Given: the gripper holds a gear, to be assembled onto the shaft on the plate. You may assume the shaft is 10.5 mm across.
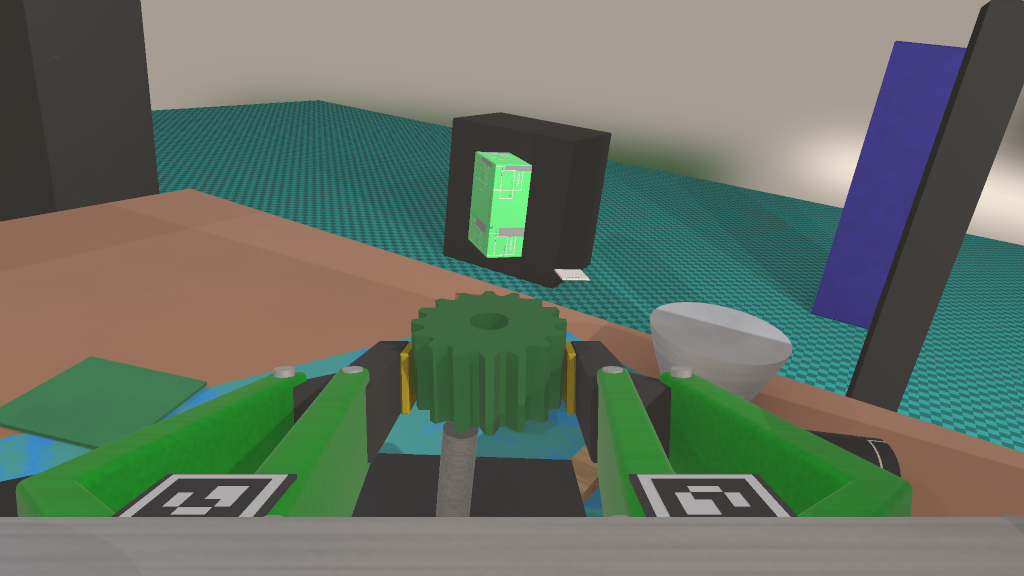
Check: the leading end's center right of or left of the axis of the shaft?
Right
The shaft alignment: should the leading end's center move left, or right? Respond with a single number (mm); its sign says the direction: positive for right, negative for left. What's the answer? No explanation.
-7.2
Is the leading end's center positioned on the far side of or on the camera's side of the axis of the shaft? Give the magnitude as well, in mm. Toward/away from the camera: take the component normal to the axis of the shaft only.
0.4 mm to the far side
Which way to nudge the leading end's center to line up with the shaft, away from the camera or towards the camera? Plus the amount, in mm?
0.4 mm towards
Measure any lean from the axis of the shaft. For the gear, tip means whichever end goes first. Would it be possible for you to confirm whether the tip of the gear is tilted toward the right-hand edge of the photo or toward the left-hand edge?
It is tilted toward the right-hand edge.
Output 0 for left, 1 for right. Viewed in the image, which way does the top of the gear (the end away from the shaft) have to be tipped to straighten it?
1
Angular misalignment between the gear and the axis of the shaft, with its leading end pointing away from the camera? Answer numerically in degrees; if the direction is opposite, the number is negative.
0
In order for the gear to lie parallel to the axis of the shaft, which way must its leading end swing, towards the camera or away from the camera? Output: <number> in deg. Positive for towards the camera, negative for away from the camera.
0
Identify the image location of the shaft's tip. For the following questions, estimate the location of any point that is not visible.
[460, 428]
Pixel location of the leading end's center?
[489, 391]
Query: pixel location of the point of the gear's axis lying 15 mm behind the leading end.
[489, 345]
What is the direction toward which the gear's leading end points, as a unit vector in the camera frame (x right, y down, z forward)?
[-0.01, 0.92, 0.38]
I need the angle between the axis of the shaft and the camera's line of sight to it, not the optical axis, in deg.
55
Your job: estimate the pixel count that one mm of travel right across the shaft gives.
3.4
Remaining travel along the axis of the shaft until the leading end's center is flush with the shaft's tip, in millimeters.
13.1 mm
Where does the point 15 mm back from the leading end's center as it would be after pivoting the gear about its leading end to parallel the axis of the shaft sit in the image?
[494, 345]
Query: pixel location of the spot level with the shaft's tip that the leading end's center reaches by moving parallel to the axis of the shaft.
[485, 429]
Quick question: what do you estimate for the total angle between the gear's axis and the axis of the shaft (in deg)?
5
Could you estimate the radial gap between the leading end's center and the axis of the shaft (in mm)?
7.2
